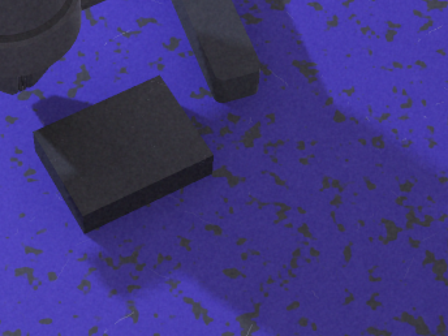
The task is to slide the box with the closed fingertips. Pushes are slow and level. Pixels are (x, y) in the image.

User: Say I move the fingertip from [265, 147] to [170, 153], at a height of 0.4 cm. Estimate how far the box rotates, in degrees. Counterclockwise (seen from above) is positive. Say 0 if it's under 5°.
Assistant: 0
